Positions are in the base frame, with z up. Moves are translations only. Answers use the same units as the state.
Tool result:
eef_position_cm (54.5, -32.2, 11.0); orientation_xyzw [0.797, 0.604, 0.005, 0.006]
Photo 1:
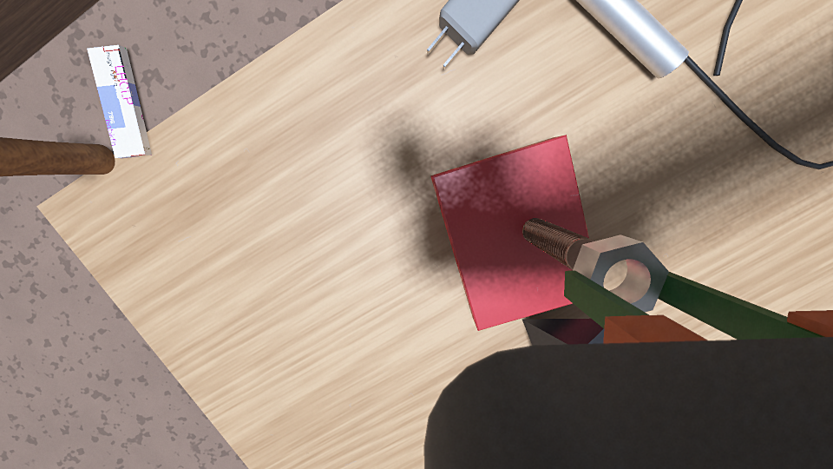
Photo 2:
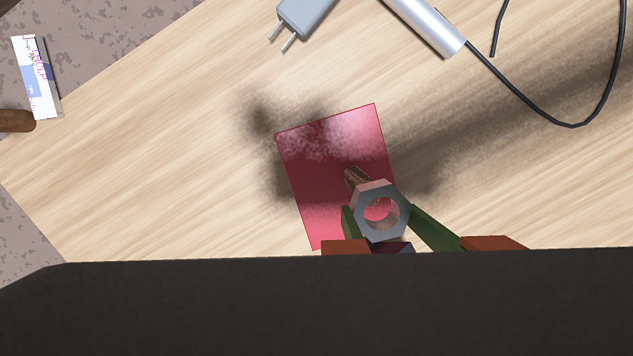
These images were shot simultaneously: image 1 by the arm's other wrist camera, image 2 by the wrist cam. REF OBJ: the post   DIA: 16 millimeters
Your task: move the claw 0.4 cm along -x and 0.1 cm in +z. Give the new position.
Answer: (54.1, -32.2, 11.1)
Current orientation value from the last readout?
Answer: [0.797, 0.604, 0.005, 0.006]
